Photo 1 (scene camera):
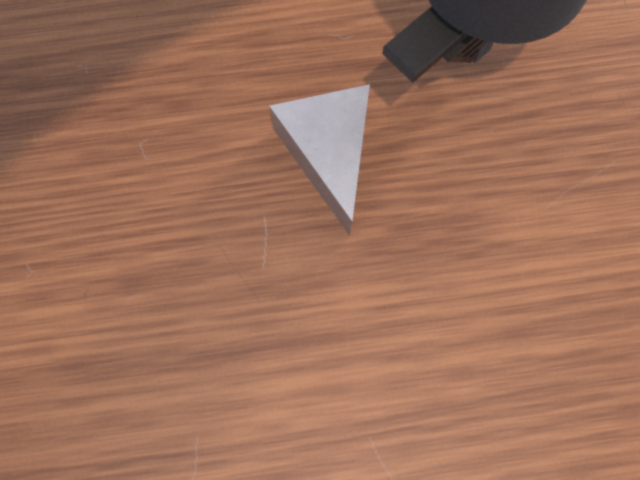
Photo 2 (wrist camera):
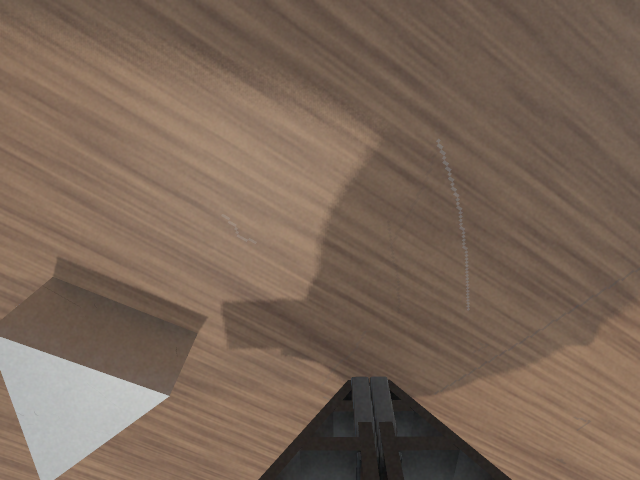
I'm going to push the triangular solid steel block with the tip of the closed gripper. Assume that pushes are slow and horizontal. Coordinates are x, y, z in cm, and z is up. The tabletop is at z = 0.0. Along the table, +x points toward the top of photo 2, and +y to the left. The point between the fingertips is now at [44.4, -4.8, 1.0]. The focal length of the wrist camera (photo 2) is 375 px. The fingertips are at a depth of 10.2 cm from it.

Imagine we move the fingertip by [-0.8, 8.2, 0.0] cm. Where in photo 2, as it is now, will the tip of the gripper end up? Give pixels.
[79, 410]

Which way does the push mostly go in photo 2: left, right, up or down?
left

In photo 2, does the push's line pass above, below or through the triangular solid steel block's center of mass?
Below it

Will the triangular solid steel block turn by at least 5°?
Yes.

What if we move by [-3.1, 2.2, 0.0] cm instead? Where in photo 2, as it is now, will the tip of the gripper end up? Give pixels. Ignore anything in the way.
[290, 463]

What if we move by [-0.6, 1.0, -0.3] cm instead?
[331, 396]
